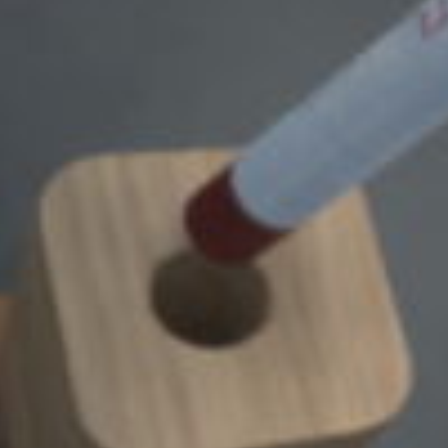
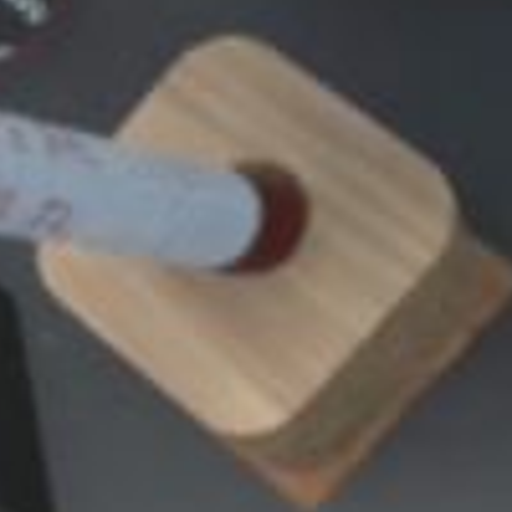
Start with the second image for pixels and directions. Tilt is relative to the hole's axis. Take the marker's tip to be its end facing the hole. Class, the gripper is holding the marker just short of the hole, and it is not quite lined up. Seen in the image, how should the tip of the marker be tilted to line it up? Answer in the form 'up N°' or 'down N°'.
down 6°

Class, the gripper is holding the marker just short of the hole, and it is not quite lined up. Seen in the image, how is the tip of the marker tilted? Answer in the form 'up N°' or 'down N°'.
up 6°

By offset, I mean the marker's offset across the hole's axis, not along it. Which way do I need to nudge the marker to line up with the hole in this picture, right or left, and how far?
Left, 3 mm

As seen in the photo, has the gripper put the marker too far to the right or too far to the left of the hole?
It has put it too far to the right.

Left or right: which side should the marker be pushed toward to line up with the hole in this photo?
left

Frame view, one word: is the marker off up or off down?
down

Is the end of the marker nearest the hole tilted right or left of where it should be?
right

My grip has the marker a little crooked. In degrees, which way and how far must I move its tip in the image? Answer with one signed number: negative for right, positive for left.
15°
